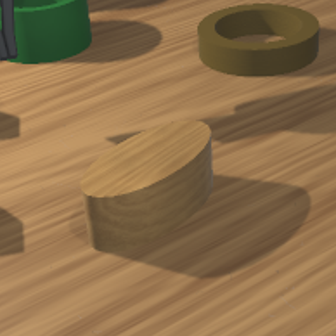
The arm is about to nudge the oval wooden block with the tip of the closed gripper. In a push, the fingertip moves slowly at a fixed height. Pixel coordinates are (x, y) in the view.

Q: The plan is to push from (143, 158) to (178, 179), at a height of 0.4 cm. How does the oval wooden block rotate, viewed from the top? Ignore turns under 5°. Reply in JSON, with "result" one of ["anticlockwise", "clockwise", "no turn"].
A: {"result": "clockwise"}

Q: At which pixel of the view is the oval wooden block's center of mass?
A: (150, 183)
